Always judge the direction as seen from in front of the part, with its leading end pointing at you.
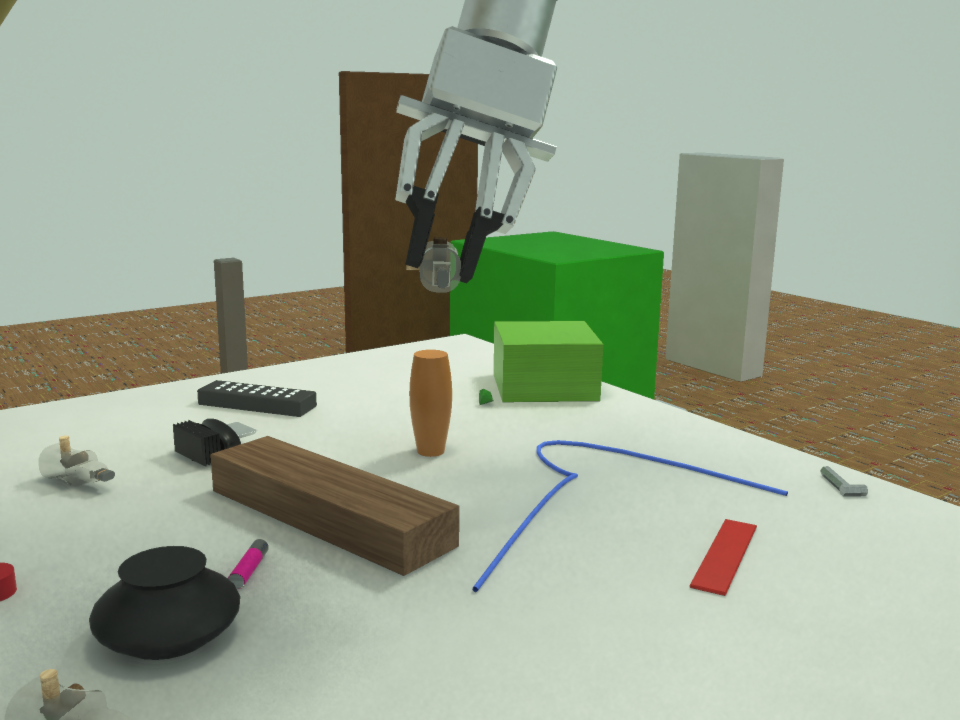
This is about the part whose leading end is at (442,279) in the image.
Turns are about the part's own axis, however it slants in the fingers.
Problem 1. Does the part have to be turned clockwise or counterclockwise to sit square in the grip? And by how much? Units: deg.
Clockwise, 15°
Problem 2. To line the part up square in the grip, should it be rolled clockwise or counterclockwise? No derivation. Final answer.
Clockwise
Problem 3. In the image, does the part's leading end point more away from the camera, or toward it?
Toward
